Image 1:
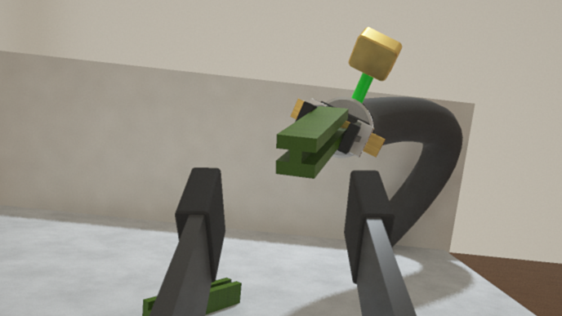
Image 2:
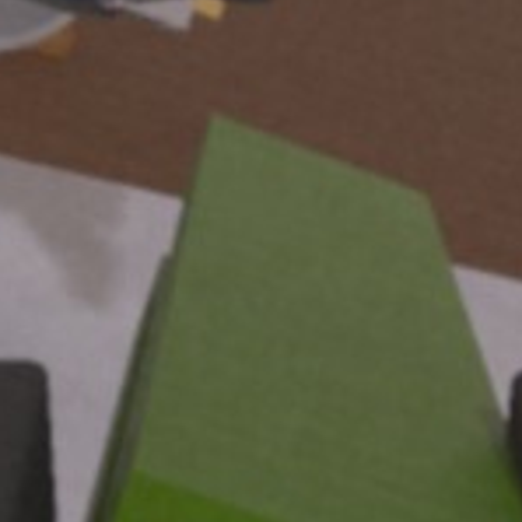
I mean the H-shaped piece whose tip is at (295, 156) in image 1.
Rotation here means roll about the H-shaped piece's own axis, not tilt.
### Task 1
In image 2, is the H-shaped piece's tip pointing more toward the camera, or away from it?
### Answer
away

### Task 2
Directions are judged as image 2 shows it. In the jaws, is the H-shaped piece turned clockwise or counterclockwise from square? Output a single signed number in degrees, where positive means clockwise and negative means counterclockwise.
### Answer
20

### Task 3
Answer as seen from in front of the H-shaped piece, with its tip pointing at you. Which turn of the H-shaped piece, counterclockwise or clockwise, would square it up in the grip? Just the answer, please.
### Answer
clockwise

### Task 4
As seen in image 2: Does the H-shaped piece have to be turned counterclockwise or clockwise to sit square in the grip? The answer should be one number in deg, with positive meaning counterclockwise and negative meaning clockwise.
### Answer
20
